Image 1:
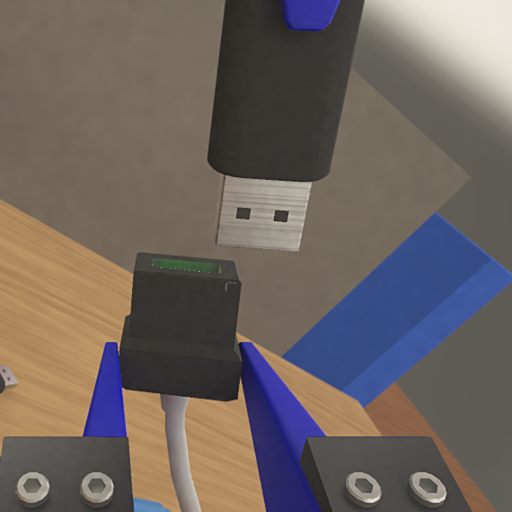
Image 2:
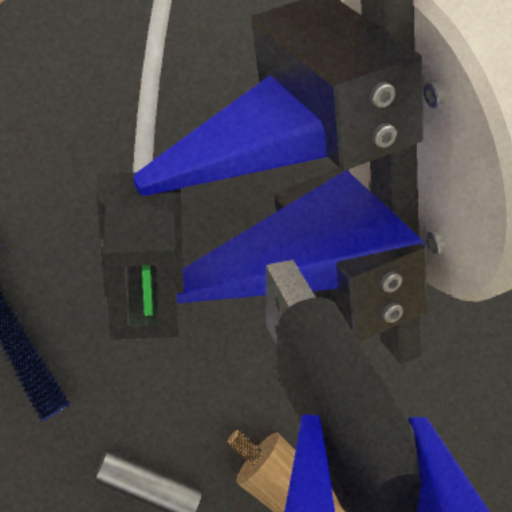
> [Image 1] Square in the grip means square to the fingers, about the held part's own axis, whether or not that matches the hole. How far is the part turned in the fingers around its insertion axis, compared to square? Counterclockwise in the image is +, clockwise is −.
3°
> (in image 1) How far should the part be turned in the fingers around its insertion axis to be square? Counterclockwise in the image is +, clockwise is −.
-3°
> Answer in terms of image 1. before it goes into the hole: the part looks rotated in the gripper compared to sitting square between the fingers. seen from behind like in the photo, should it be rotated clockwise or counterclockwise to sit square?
clockwise
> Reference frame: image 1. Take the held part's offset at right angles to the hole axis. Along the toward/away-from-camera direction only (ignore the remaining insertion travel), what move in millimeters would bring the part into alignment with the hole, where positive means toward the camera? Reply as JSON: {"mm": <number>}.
{"mm": -20.7}
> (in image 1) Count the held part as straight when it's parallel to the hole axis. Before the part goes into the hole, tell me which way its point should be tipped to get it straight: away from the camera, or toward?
Toward
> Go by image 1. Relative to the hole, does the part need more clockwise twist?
Yes.
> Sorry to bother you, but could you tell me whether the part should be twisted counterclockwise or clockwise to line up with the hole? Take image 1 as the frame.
Clockwise
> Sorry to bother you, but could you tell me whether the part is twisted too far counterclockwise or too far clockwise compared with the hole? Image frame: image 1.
Counterclockwise
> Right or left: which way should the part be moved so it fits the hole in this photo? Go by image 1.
left
